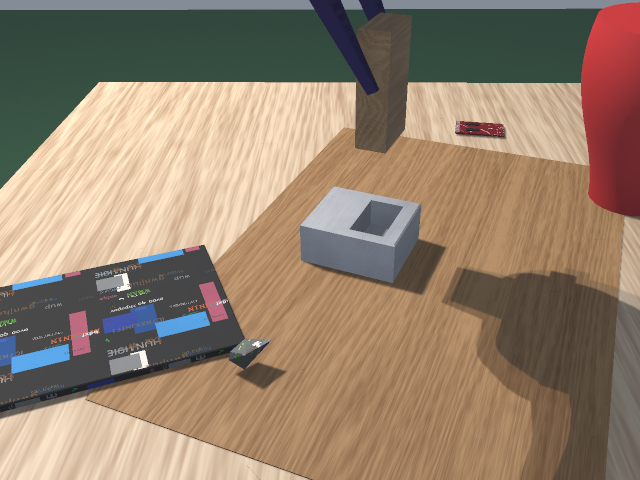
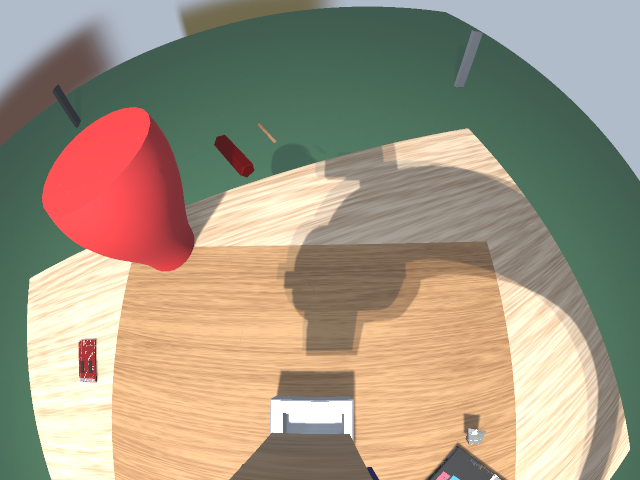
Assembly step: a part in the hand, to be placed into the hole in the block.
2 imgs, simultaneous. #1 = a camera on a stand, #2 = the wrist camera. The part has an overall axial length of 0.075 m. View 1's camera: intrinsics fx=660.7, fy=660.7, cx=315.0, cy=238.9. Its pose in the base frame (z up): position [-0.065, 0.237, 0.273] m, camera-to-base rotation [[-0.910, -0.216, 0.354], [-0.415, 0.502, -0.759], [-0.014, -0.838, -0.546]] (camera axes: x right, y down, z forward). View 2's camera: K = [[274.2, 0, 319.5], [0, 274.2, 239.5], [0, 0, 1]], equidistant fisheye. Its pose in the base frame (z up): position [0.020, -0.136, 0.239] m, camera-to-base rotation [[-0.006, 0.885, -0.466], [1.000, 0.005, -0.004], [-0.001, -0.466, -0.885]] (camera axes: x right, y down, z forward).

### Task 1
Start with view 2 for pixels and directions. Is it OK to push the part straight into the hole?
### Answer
Yes. It's lined up and straight, so slide it straight in.
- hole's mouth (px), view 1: (377, 217)
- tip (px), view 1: (380, 139)
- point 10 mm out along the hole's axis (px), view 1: (377, 205)
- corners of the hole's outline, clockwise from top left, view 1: (371, 200), (403, 206), (383, 236), (349, 229)
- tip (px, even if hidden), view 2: (310, 451)
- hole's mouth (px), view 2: (313, 429)
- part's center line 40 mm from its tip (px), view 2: (306, 478)
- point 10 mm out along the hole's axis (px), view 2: (313, 432)
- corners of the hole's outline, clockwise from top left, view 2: (283, 413), (343, 413), (343, 444), (283, 444)
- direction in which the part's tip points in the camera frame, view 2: [0.00, 0.46, 0.89]
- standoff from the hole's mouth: 60 mm
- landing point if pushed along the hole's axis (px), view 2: (313, 429)
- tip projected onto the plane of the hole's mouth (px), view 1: (377, 217)
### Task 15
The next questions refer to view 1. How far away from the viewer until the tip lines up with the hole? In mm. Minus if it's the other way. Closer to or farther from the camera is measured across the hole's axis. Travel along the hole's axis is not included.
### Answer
0
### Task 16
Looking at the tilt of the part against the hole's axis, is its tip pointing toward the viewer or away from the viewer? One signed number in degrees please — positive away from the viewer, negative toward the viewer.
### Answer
-0.2
